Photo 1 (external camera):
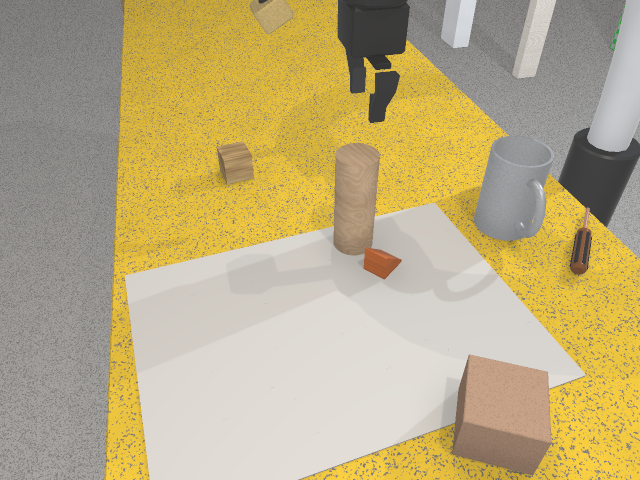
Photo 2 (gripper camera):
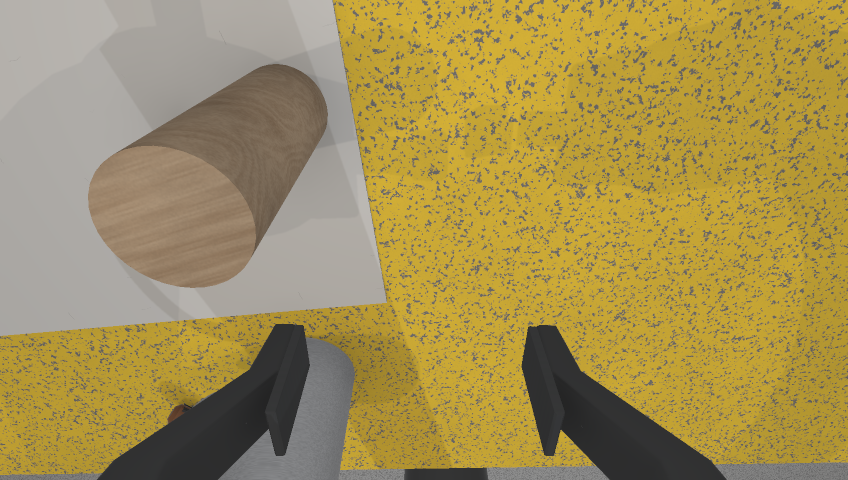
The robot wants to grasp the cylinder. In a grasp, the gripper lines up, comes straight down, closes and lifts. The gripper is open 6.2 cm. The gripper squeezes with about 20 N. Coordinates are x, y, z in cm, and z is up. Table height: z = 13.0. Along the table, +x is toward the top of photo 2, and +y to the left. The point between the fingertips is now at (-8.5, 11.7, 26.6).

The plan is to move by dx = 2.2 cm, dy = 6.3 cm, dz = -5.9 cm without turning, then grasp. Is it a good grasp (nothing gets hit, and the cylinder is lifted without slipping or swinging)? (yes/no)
yes

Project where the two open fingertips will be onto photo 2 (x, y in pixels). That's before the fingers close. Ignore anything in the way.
(161, 190) and (329, 191)
